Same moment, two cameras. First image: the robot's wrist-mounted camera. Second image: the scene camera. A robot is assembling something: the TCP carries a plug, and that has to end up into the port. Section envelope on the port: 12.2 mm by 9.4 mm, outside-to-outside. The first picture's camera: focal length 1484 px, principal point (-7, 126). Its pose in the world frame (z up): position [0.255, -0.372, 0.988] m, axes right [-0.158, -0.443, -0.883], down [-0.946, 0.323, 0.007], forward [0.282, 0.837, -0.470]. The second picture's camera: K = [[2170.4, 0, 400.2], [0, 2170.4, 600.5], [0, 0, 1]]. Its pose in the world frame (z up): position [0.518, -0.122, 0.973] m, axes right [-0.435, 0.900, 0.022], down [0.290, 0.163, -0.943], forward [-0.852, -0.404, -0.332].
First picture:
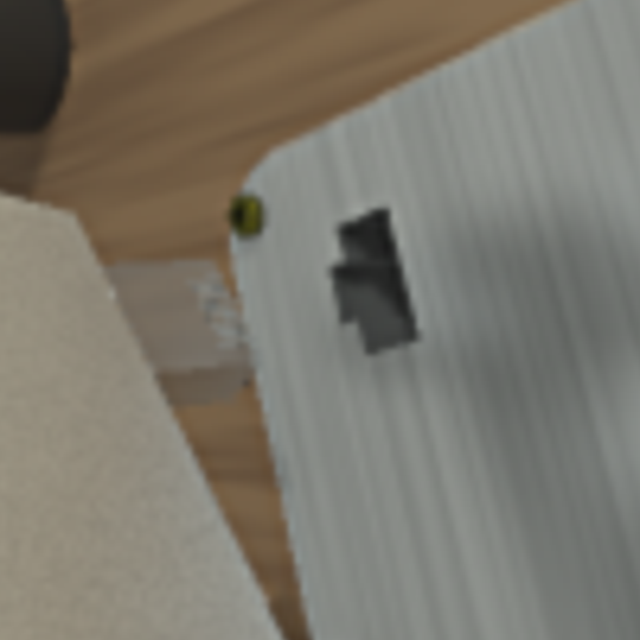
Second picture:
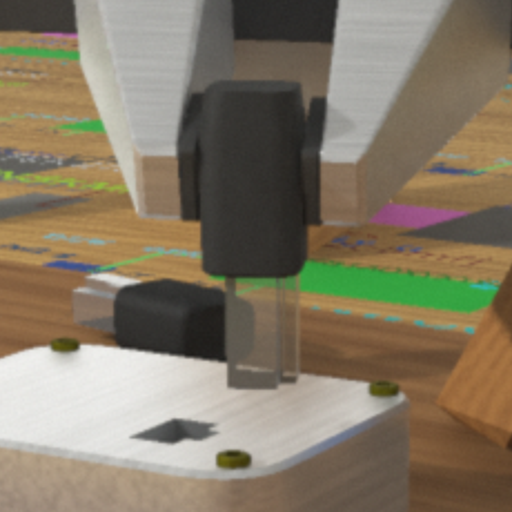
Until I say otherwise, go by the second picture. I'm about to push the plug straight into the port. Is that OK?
No. Roll the plug 23° clockwise, as seen from its rear end. Move the plug 11.1 mm left and 5.2 mm farther from the camera. Then slide it straight in.
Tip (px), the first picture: (223, 329)
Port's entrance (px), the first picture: (376, 281)
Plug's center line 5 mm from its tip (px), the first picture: (179, 333)
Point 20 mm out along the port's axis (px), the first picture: (191, 294)
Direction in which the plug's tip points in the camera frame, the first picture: [0.88, 0.00, 0.48]
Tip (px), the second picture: (257, 379)
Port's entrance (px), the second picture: (174, 430)
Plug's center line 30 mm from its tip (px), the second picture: (254, 150)
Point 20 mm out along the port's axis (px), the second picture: (172, 285)
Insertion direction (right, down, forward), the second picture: [-0.02, 0.94, 0.33]
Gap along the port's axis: 8.4 mm
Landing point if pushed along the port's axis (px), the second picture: (257, 440)
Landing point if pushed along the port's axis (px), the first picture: (295, 323)
